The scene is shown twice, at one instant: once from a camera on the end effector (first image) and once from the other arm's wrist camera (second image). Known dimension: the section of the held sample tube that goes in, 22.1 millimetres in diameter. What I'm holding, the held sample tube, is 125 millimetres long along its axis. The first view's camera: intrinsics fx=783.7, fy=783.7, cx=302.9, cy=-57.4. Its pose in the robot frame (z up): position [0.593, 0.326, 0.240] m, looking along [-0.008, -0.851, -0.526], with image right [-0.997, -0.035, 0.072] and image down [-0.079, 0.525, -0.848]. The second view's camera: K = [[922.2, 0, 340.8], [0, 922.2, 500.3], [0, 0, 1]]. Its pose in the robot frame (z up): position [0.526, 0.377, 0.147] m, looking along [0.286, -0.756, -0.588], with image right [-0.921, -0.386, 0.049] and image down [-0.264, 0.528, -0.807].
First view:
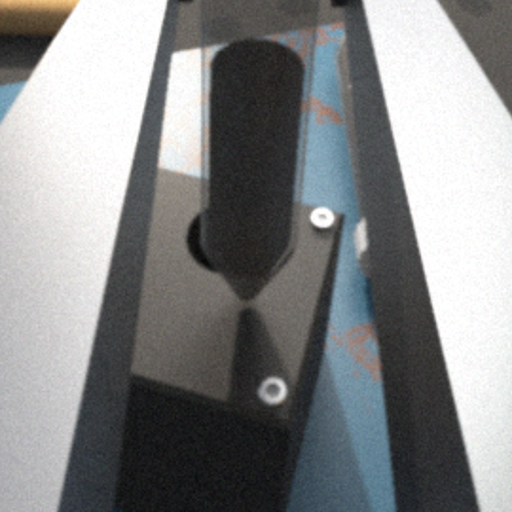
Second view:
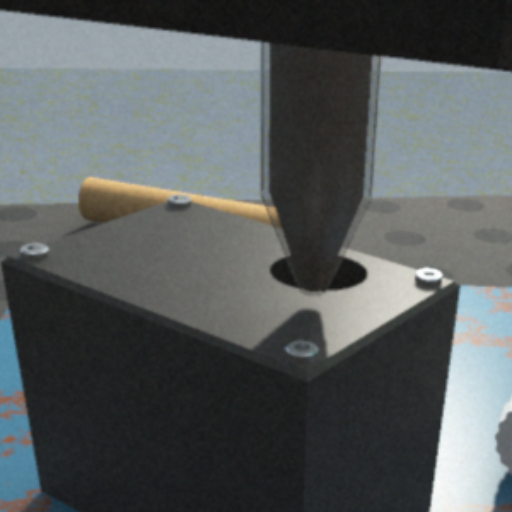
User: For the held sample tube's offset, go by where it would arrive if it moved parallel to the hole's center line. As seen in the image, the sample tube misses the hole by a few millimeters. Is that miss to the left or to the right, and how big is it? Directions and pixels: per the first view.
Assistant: To the right, 5.0 mm
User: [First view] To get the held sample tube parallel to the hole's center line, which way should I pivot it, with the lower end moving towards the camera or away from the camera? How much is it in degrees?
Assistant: Away, 1°
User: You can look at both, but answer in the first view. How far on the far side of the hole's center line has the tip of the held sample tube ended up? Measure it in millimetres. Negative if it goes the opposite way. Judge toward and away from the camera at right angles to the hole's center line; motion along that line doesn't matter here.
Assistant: -17.7
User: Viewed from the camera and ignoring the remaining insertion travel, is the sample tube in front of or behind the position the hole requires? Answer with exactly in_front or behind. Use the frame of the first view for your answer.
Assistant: in_front
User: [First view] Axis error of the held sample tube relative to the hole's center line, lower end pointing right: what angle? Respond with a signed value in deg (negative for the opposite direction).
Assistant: 0
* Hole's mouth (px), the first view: (229, 236)
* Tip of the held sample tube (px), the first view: (247, 290)
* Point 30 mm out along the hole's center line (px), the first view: (232, 155)
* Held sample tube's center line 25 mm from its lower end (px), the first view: (250, 220)
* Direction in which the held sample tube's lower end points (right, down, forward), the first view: [-0.07, 0.86, 0.51]
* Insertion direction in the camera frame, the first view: [-0.07, 0.85, 0.53]
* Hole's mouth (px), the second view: (318, 271)
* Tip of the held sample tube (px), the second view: (312, 291)
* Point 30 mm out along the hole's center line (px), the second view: (323, 134)
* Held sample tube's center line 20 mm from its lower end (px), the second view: (316, 195)
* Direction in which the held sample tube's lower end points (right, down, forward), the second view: [-0.05, 0.82, 0.57]
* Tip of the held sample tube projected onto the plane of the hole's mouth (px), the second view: (312, 304)
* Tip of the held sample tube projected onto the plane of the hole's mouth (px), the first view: (246, 298)
